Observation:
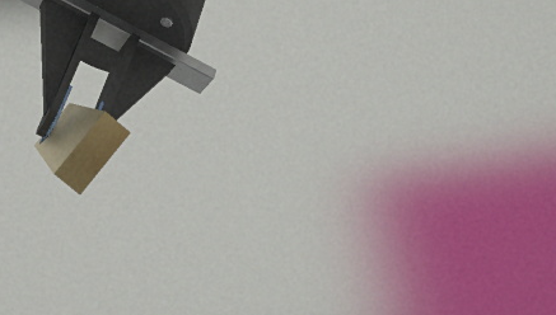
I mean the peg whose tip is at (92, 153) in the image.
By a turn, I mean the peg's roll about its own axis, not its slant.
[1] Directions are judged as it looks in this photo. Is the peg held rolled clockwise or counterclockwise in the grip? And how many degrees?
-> clockwise, 13 deg

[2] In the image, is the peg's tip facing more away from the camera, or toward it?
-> toward

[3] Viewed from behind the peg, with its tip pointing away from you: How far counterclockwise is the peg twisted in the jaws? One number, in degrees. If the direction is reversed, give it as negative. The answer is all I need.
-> 13

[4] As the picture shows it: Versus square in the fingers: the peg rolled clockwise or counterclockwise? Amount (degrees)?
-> clockwise, 13 deg
